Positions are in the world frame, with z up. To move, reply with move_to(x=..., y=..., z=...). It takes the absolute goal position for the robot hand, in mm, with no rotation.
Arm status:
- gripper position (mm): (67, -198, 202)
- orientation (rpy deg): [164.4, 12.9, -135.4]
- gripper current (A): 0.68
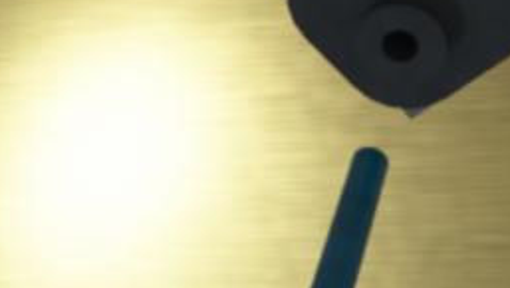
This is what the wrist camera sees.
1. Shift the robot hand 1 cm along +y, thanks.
move_to(x=67, y=-188, z=202)

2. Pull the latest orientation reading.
[164.4, 12.9, -135.4]
